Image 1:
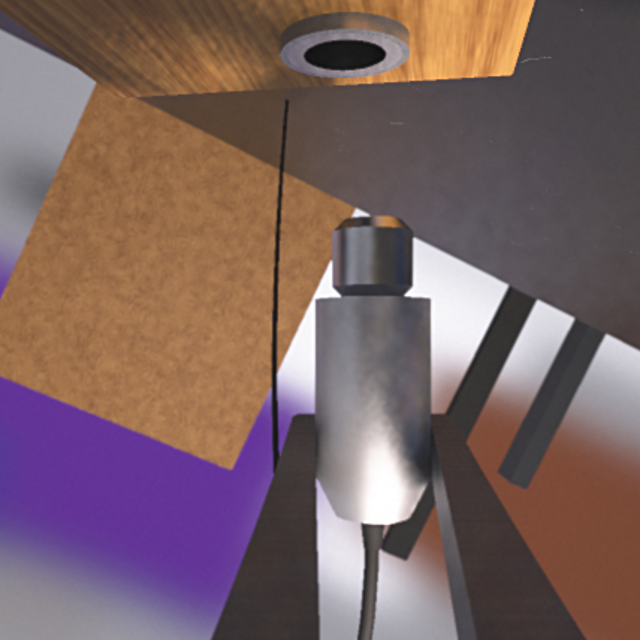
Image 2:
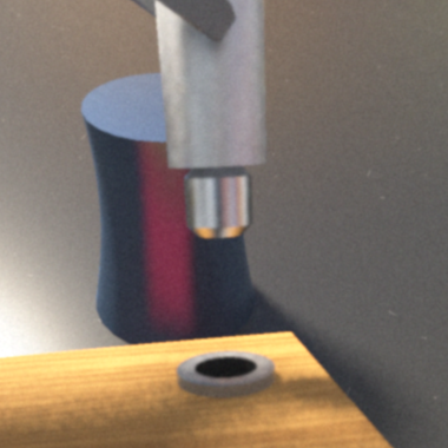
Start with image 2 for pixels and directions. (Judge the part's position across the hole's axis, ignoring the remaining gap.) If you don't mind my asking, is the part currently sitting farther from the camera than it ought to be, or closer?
farther
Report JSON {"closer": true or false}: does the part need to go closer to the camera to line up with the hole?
{"closer": true}
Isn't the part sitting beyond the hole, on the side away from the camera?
Yes
